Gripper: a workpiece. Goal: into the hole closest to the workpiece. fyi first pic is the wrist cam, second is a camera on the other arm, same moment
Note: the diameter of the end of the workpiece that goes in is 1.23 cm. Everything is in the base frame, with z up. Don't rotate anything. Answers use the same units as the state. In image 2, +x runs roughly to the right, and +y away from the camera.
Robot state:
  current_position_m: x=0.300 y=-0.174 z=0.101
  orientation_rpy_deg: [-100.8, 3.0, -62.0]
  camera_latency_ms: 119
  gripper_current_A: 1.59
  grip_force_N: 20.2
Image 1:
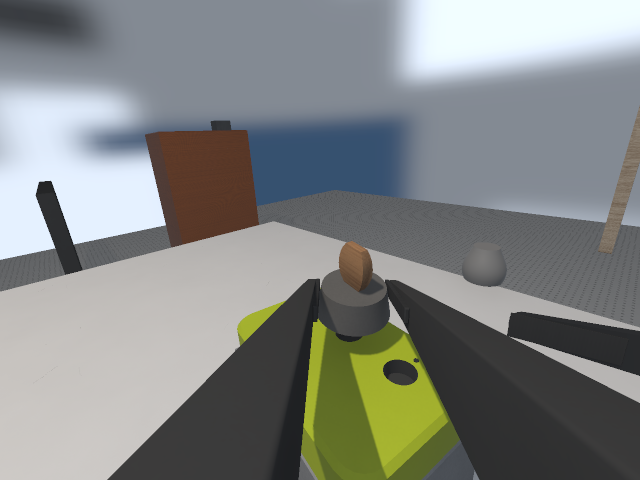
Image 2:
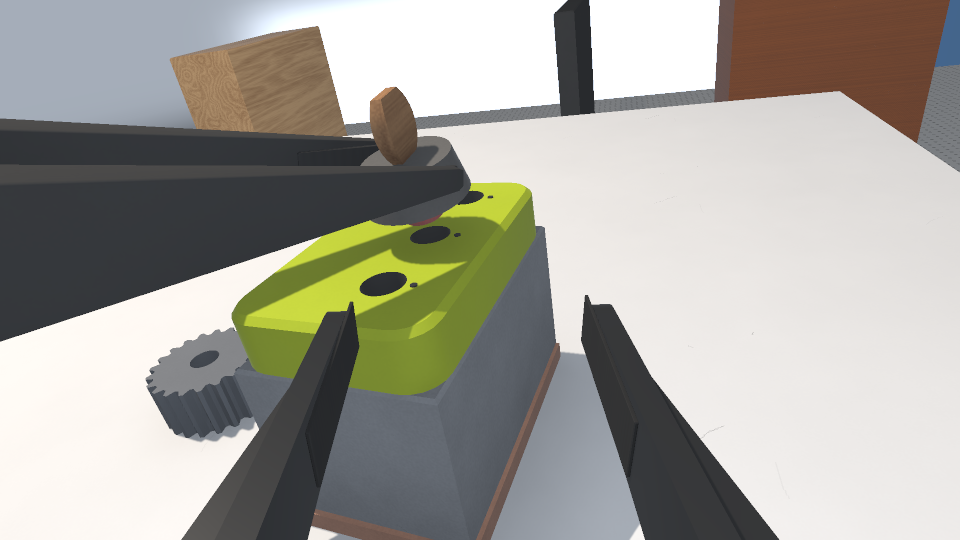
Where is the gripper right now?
x=0.300 y=-0.174 z=0.101
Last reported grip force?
20.2 N
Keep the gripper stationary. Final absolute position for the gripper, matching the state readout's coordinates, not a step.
x=0.300 y=-0.174 z=0.101
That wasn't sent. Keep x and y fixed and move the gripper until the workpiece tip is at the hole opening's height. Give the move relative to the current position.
x=0.000 y=0.000 z=-0.007
